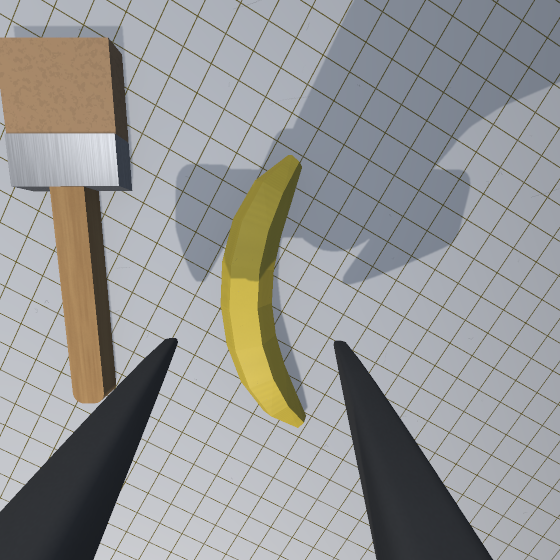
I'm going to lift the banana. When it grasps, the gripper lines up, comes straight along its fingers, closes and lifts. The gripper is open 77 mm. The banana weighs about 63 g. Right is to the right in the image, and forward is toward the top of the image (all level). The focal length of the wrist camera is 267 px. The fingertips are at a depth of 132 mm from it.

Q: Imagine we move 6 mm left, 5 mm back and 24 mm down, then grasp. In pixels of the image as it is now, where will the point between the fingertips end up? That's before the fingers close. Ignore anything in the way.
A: (249, 334)

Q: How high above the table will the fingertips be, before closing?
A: 8 mm

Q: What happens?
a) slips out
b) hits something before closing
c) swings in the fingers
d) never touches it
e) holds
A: e

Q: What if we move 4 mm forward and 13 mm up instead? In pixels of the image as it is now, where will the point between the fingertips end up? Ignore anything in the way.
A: (253, 344)

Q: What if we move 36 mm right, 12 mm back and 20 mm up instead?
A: (337, 385)
